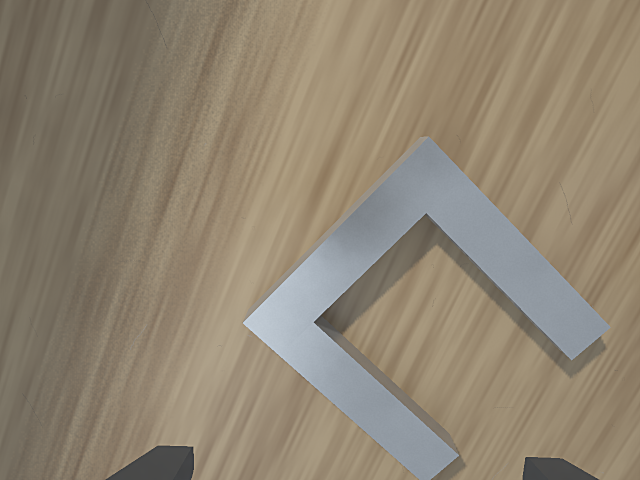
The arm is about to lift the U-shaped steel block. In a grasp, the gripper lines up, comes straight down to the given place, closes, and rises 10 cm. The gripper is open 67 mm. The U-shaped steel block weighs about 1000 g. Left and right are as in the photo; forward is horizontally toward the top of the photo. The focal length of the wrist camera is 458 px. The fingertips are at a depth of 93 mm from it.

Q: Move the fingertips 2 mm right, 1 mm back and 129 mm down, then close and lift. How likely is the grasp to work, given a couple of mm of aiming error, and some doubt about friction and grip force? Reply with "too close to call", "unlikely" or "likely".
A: unlikely

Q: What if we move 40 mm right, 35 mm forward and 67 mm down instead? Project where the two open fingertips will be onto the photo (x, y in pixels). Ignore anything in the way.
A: [363, 227] and [566, 234]

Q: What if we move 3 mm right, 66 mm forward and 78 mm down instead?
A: [253, 130] and [450, 137]
